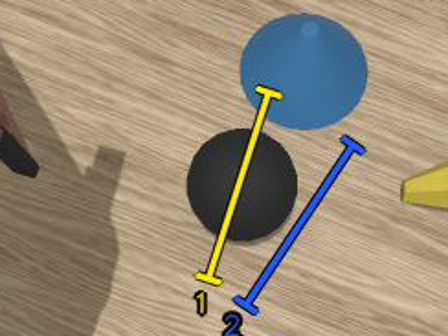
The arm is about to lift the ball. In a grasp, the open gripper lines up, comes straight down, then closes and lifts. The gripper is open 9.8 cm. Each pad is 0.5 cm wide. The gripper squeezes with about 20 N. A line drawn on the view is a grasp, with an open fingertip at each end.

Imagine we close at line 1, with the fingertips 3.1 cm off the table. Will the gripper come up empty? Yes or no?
No
